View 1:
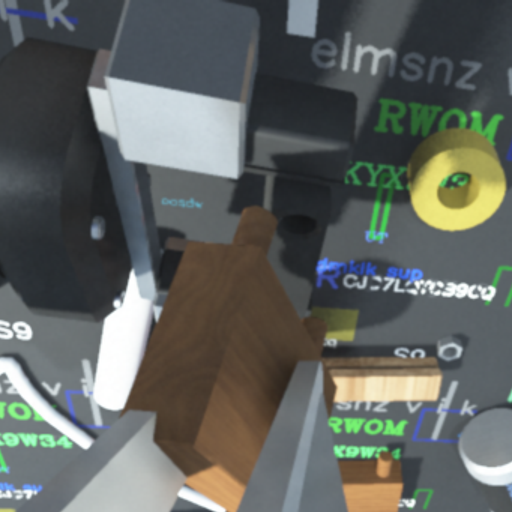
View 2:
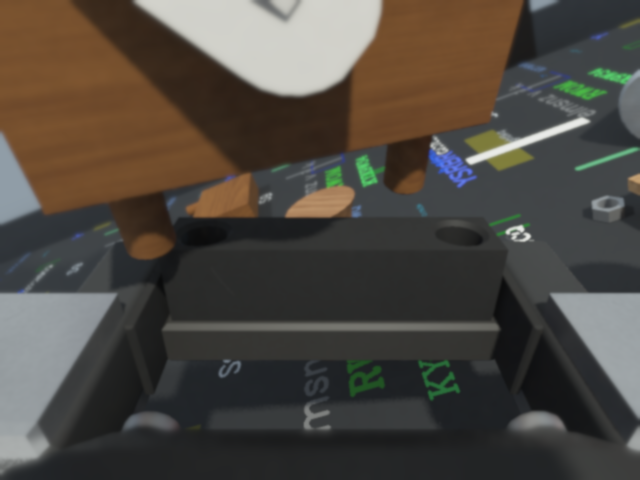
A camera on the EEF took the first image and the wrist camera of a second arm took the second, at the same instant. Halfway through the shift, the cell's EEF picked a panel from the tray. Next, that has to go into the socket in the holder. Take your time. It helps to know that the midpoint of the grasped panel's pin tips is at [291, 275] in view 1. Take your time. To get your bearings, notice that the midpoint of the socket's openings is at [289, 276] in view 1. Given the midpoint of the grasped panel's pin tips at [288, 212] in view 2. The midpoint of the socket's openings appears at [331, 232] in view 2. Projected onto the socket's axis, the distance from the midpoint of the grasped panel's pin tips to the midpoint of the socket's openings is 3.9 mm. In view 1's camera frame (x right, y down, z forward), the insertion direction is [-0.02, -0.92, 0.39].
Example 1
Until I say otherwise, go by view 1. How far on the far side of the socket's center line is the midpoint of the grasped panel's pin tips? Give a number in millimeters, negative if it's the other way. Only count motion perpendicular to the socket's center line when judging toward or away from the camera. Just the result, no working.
-7.6

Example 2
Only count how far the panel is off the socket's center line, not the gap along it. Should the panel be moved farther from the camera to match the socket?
Yes

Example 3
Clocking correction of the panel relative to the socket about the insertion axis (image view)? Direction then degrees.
CW 22 deg

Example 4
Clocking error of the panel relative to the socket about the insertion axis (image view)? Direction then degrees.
CCW 22 deg

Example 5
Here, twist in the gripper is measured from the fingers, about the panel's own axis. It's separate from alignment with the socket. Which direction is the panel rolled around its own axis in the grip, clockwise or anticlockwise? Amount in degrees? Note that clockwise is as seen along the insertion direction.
Anticlockwise, 11 degrees

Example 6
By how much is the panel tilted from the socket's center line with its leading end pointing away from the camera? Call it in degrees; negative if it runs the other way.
1

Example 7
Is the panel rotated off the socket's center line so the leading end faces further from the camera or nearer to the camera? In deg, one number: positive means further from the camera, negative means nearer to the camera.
1
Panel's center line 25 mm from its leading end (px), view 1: [263, 367]
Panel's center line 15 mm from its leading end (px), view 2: [283, 133]
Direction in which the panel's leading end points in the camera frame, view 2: [0.00, 0.76, 0.66]
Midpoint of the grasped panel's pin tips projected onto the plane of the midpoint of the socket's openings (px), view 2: [289, 232]
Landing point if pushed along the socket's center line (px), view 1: [292, 261]
